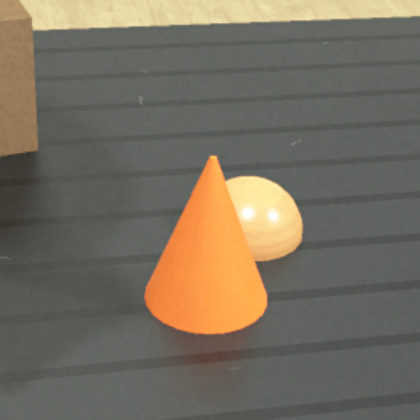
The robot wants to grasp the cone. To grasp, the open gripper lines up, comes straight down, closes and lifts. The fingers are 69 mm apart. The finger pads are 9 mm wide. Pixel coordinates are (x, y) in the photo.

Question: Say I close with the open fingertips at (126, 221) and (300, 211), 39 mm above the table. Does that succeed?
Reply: Yes
